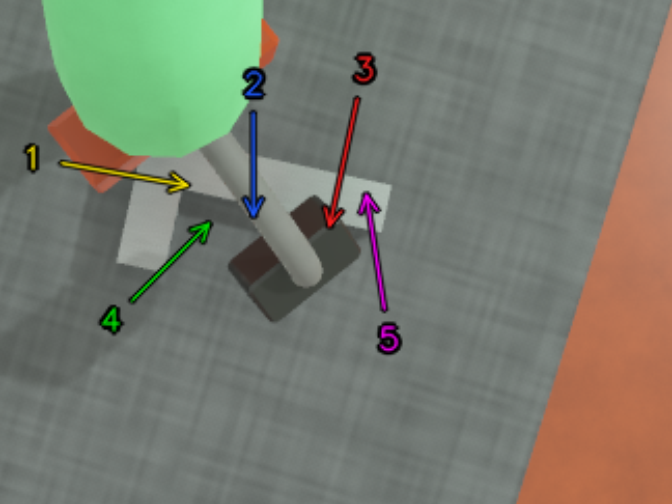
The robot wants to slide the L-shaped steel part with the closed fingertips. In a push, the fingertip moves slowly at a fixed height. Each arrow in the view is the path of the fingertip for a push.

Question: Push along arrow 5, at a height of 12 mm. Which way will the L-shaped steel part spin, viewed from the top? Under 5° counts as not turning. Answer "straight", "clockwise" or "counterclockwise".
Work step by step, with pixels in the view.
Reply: The push goes from [384, 309] to [366, 195].
In the view, it goes mostly up.
The center of mass is at [233, 194].
The push's line passes right of the center of mass.
Pushing up, right of the center of mass, turns it counterclockwise.
Answer: counterclockwise
